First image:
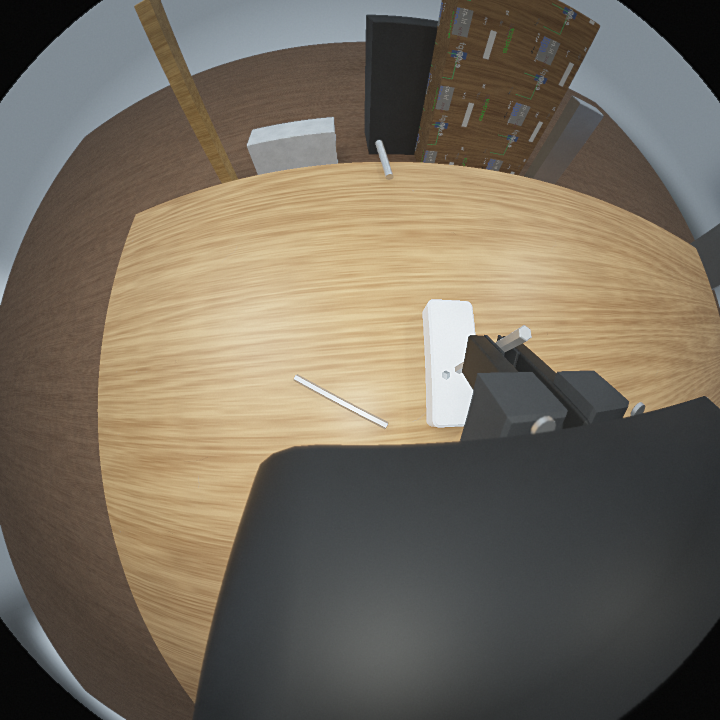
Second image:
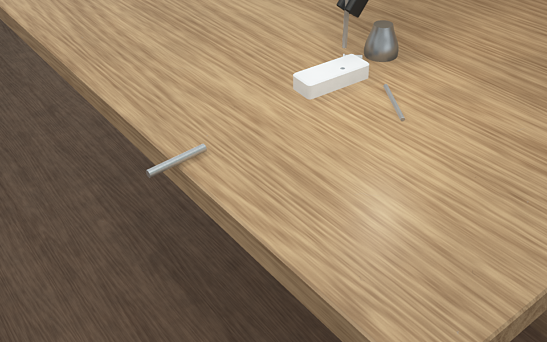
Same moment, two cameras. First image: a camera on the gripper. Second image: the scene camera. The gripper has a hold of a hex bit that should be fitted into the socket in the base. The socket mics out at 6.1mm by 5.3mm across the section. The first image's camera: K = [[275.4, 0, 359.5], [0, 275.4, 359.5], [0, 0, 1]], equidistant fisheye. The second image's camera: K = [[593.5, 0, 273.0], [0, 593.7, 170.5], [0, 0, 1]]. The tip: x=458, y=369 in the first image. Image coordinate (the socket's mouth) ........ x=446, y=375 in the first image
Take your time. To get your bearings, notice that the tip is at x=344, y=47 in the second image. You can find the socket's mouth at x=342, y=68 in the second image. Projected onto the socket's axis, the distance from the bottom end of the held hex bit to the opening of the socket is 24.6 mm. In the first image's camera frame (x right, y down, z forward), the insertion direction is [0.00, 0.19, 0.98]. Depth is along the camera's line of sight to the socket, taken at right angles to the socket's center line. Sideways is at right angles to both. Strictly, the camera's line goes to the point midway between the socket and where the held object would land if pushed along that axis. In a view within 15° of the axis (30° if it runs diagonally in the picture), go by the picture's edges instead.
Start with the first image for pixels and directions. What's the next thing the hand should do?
Shift the hex bit 1 mm further from the camera. Then push it straight in.
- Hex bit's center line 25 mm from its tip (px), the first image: x=476, y=360
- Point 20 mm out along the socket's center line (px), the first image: x=457, y=369
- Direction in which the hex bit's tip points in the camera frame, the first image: [0.03, 0.19, 0.98]
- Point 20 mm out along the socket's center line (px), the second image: x=343, y=51
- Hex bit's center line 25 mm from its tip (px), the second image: x=345, y=24
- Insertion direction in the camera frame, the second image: [0.03, 0.80, 0.60]
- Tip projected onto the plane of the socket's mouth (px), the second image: x=343, y=68
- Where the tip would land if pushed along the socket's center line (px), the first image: x=444, y=375
